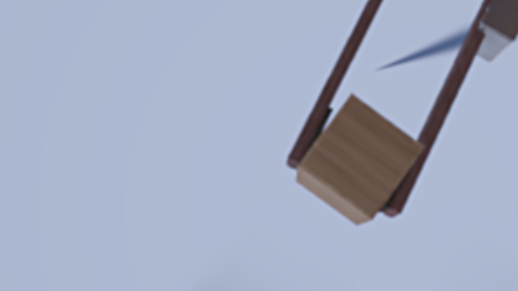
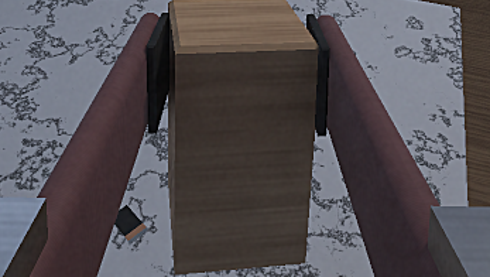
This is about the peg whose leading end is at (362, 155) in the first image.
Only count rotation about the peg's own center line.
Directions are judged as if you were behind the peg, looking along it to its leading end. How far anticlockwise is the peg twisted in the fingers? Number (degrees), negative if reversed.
9.5
